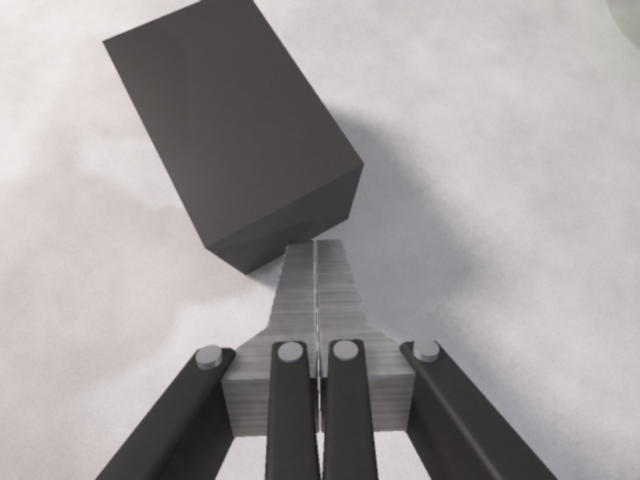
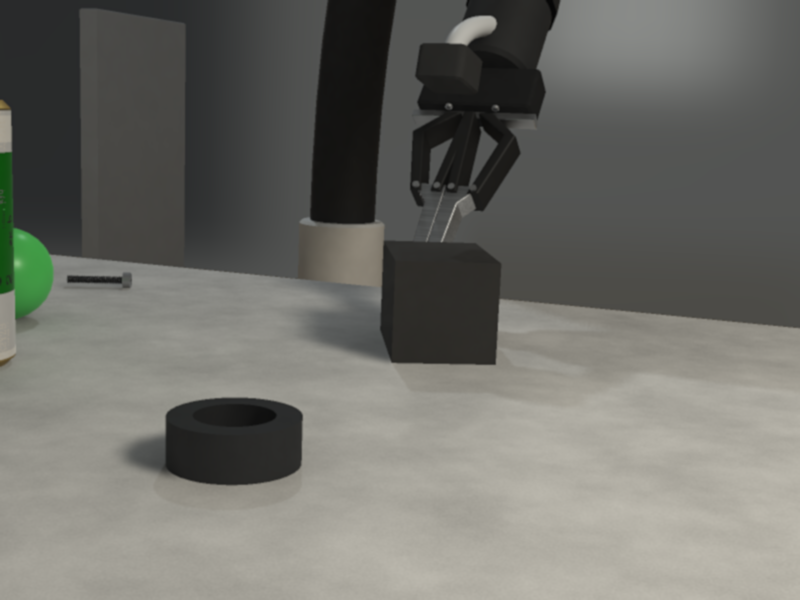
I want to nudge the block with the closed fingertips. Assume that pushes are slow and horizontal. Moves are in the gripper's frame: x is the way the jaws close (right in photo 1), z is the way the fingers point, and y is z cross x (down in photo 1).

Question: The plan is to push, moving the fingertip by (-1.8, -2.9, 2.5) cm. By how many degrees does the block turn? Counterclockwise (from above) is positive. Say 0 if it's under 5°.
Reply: 0

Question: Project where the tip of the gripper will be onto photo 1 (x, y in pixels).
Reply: (265, 165)
